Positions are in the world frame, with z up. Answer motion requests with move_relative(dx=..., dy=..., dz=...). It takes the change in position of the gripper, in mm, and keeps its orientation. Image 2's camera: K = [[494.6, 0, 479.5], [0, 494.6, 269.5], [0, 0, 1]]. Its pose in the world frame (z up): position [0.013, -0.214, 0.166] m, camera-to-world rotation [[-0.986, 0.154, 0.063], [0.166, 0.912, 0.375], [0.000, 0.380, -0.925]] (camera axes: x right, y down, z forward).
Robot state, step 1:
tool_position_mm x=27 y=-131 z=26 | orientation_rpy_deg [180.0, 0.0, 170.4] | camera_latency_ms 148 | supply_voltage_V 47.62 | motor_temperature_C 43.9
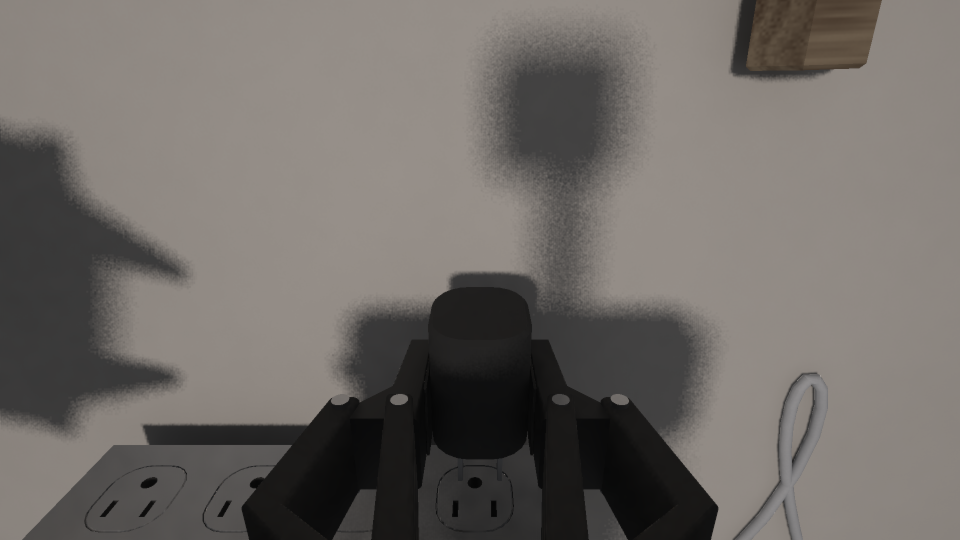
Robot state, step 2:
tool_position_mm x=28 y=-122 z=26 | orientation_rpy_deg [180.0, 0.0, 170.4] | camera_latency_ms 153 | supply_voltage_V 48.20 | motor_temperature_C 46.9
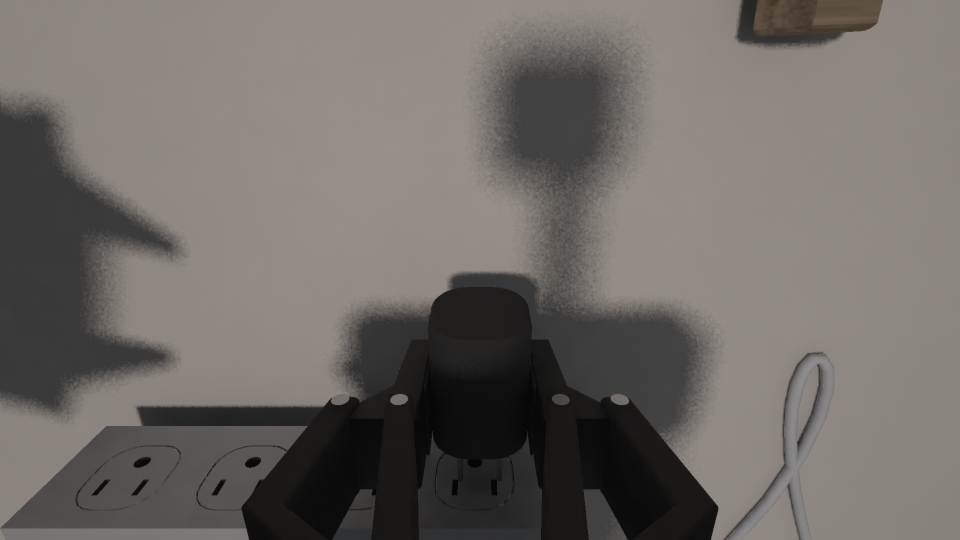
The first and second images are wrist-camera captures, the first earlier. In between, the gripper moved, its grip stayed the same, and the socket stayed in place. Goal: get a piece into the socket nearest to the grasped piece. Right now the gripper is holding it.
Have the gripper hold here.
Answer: move_relative(dx=0, dy=0, dz=0)
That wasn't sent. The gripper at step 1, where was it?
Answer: x=27 y=-131 z=26
